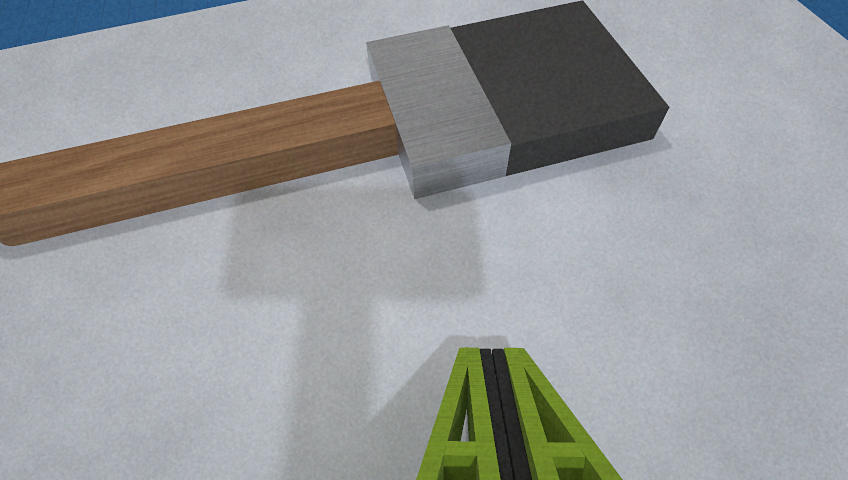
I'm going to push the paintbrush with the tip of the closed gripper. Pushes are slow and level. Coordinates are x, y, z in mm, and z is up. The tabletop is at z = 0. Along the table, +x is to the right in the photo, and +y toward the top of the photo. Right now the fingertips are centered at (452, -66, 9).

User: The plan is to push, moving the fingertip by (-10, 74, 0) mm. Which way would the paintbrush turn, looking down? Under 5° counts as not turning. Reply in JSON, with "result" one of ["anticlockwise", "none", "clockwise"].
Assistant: {"result": "anticlockwise"}

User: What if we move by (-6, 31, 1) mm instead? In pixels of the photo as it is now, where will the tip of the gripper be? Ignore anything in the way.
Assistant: (454, 232)
